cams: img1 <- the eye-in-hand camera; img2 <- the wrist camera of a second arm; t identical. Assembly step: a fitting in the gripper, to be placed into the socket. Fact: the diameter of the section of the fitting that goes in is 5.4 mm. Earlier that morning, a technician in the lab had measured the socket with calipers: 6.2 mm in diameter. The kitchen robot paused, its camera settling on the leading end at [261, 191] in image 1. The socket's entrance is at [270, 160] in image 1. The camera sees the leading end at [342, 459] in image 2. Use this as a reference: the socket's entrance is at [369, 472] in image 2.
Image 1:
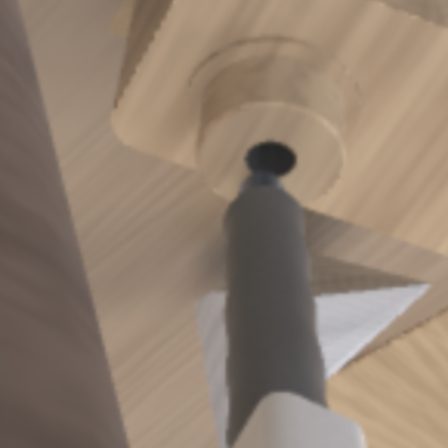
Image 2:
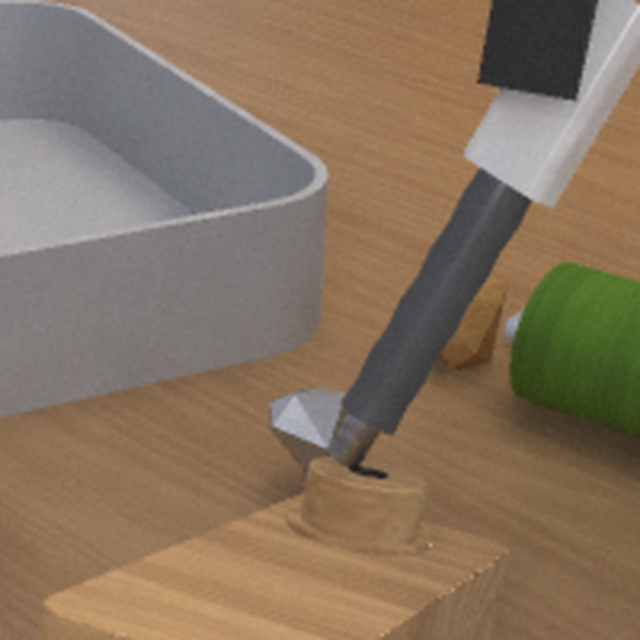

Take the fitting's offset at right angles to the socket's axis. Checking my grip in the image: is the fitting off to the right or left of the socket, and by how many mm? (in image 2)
Left, 4 mm

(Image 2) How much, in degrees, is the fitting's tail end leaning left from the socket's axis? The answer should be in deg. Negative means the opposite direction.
-20

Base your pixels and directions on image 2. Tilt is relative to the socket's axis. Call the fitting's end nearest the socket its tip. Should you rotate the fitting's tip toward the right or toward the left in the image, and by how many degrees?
Toward the right, 20°

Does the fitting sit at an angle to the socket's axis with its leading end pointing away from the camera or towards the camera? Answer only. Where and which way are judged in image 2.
away

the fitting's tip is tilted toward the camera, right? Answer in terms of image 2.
no
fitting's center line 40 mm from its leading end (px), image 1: [279, 422]
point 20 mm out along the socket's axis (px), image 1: [264, 305]
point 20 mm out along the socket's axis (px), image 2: [394, 338]
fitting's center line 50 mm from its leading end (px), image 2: [523, 155]
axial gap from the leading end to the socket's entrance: 1 mm
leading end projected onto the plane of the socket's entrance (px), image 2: [341, 466]
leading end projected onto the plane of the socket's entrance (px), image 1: [261, 184]

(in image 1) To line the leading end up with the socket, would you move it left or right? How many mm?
right, 1 mm

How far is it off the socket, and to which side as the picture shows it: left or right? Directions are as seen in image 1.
1 mm to the left
